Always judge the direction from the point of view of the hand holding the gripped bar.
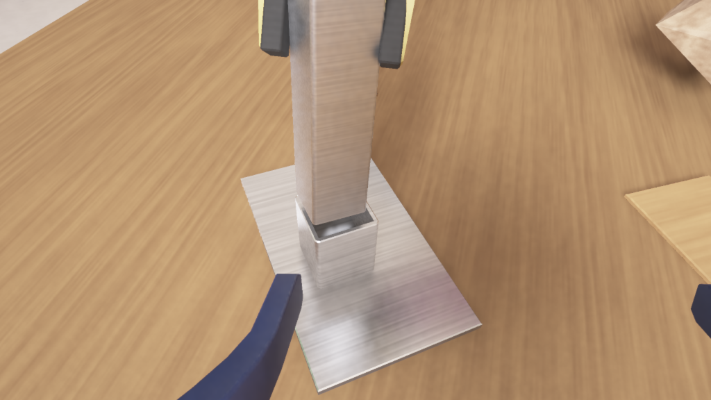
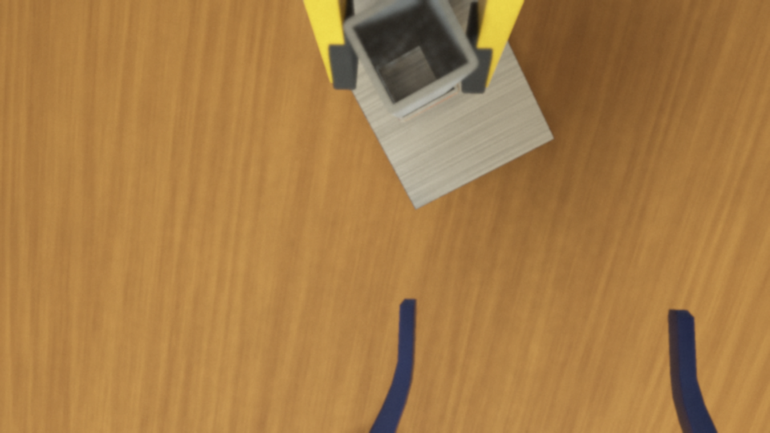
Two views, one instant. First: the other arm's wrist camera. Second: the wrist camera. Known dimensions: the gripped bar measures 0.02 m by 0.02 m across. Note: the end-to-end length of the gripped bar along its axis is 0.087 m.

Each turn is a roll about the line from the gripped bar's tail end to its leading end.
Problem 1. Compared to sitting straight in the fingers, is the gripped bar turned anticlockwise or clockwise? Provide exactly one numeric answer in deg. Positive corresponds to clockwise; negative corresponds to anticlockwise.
-30
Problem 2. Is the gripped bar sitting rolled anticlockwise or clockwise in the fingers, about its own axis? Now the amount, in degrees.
30 degrees anticlockwise
